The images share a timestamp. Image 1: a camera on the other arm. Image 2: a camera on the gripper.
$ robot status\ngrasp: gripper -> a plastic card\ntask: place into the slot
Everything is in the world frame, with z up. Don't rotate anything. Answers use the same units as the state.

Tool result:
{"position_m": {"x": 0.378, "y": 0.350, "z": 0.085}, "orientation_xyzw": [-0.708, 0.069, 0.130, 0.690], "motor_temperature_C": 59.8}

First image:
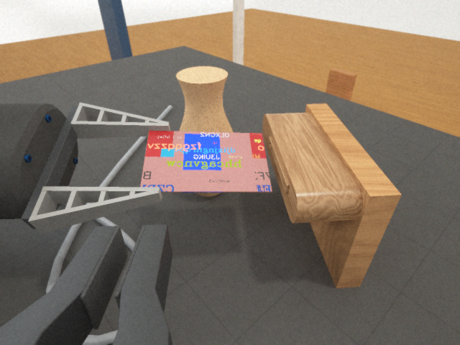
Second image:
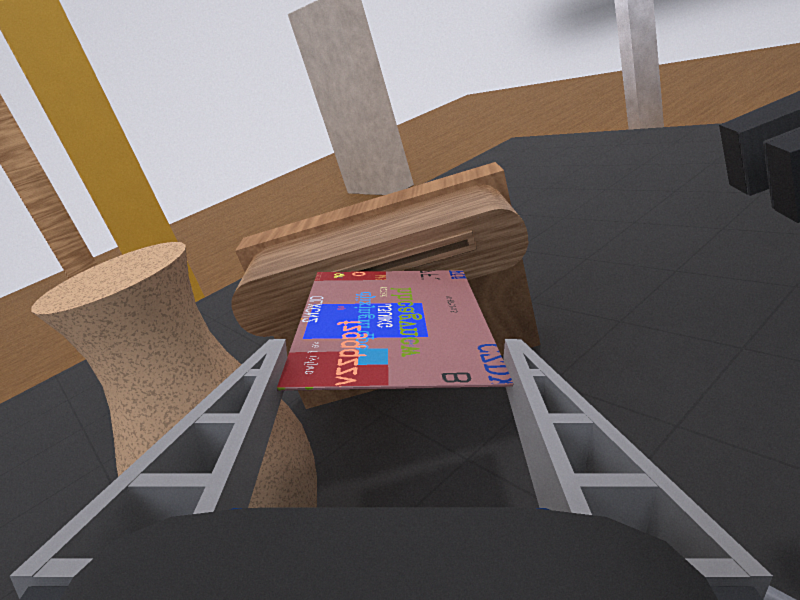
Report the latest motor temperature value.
59.8 C
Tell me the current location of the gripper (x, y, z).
{"x": 0.378, "y": 0.350, "z": 0.085}
